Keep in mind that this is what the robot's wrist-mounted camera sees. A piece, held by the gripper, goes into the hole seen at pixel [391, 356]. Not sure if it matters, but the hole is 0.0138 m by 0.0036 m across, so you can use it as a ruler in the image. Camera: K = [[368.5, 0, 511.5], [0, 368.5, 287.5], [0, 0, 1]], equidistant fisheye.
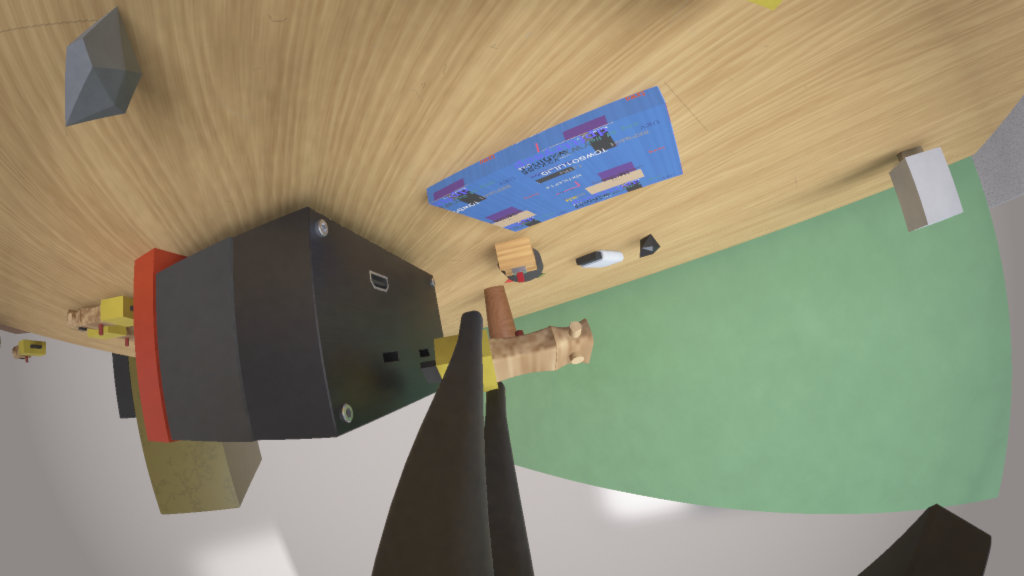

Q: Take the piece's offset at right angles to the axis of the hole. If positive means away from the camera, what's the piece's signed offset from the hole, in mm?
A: +15.3 mm

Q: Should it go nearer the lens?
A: Yes

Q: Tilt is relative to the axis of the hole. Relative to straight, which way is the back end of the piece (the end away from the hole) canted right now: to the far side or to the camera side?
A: Far side

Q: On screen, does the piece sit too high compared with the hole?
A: No

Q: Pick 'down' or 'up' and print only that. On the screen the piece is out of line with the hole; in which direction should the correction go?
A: up
